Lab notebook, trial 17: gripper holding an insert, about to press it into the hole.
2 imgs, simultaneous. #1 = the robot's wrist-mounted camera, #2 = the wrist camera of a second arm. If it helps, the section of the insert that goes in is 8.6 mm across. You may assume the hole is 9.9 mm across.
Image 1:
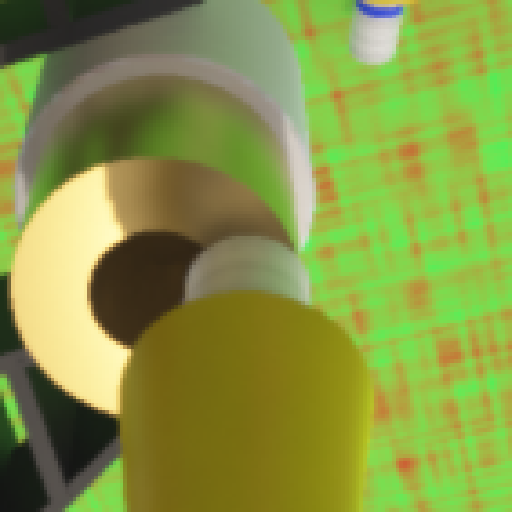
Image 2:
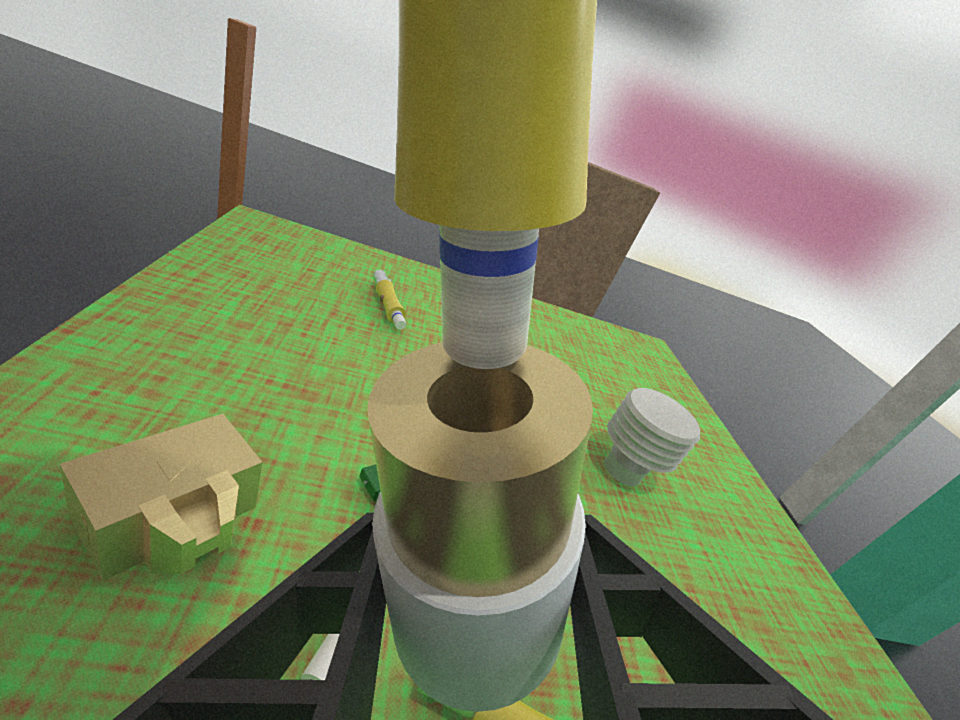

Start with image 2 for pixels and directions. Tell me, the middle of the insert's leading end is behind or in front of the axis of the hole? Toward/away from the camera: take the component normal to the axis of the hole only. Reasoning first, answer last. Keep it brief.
Image 2: tip at [484, 344], hole at [480, 395]
Image 1: tip at [248, 289], hole at [156, 294]
Let g be the gap along the axis, d the offset away from image 2's camera, and s the offset to the right in image 2
s ≈ 0.4 mm
In image 2 it looks 5.2 mm out along the axis: 0.78 g + 0.63 d = 5.2
In image 1 it looks 6.2 mm across the axis (right is positive): 0.95 d + 0.31 s = 6.2
Solving: g = 1.5 mm, d = 6.4 mm
So: behind

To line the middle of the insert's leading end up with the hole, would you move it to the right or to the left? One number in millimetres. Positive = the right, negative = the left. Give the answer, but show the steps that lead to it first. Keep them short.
Tip at [484, 344], hole at [480, 395]
Gap along the axis ≈ 1.5 mm
Pushed straight in, it lands at [484, 357]
Its miss has a component of 3.7 px to the right
Scale that way ≈ 10.16 px/mm
Offset = 3.7 / 10.16 = 0.4 mm
So: -0.4

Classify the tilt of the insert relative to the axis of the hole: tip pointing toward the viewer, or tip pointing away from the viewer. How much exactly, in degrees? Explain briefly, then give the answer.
If it were straight, the insert would be seen about 58° from end-on
It's seen about 56° from end-on
Its rear end leans 58 - 56 = 2° toward the viewer, so its tip points away from the viewer
So: 2 deg away

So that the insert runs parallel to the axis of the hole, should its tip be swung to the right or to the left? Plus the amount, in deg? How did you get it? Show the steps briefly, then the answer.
Tip at [484, 344]
20 mm back along its center line: [492, 129]
If it were straight, that would be at [487, 128]
The difference has a component of 4.9 px to the right
At about 12.89 px/mm, that's 4.9 / 12.89 = 0.4 mm
Its rear end leans asin(0.4 / 20) = 1° that way, so its tip points to the left
So: 1 deg right
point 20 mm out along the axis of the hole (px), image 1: [145, 445]
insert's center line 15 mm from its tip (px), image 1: [245, 404]
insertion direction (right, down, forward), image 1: [0.03, -0.55, 0.83]
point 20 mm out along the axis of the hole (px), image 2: [482, 167]
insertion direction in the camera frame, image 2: [-0.01, 0.83, 0.56]
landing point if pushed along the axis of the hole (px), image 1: [247, 279]

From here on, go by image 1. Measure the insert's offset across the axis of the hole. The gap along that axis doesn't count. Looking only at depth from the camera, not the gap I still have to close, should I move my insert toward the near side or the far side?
Toward the far side.

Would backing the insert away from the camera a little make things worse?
No

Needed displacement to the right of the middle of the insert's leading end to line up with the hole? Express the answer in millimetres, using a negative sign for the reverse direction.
-6.3

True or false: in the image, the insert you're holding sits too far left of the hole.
False

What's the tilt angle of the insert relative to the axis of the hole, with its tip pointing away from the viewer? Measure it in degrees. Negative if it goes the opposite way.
-1

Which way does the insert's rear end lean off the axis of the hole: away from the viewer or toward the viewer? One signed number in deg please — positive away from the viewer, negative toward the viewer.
1
